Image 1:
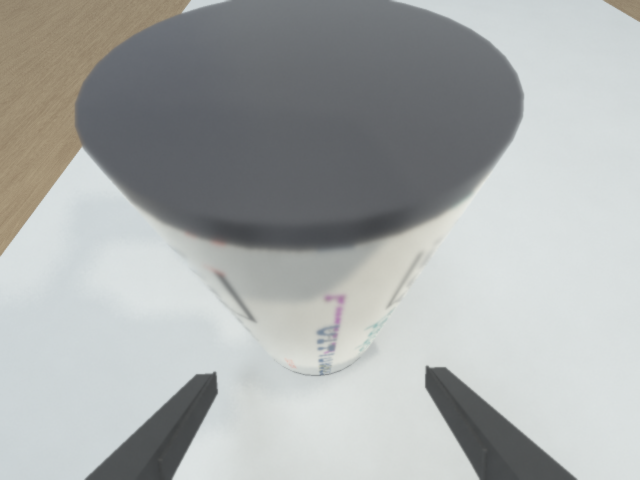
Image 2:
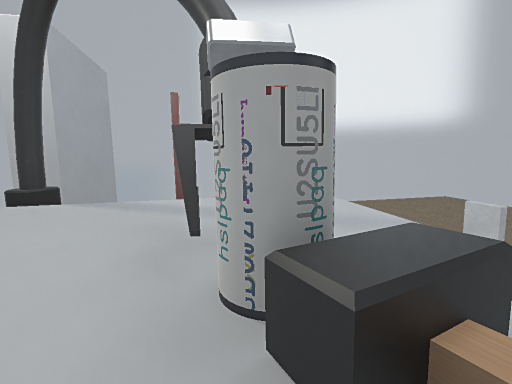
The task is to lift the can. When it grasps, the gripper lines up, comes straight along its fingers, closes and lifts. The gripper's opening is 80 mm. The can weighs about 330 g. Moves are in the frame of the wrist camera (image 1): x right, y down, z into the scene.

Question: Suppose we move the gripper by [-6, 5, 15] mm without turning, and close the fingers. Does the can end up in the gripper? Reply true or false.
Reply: false

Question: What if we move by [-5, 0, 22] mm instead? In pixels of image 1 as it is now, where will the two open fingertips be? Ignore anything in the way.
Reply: [225, 356] and [396, 352]

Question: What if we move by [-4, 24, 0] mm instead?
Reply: [208, 445] and [415, 439]

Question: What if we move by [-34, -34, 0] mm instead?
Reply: [129, 294] and [337, 289]

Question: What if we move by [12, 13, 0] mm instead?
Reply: [247, 415] and [454, 409]
